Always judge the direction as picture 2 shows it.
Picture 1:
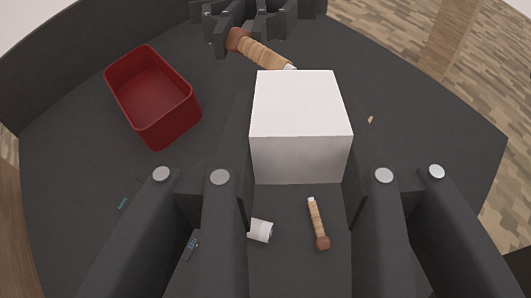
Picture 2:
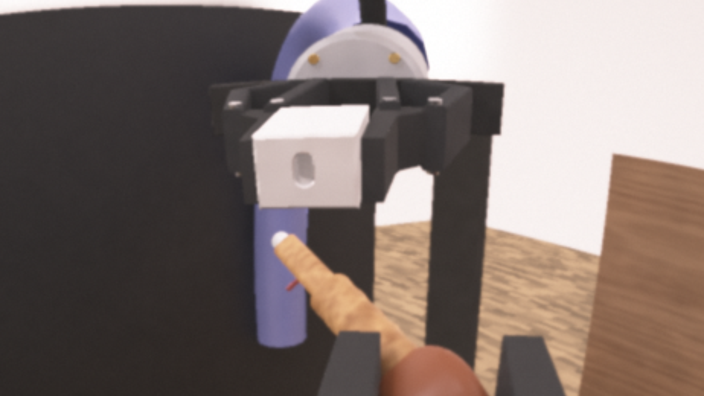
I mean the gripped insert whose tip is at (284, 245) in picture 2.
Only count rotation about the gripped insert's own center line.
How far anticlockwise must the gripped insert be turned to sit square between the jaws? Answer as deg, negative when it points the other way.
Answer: -30
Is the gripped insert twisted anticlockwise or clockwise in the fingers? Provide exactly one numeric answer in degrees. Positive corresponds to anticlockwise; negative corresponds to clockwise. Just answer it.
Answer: 30
